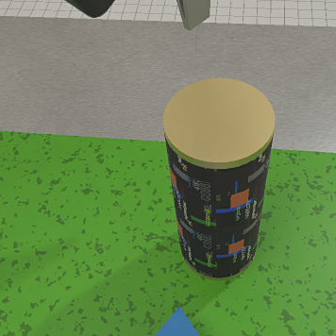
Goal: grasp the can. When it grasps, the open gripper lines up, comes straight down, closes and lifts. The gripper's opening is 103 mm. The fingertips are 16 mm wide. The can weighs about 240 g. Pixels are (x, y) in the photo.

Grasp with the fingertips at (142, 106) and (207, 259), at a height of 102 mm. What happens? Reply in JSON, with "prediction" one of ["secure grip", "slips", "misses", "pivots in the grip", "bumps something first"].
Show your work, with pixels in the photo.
Way in: clear.
The fingers overlap it by 32 mm from their tips.
They meet a corner or a slope.
That's too steep for friction to hold.
Answer: {"prediction": "slips"}
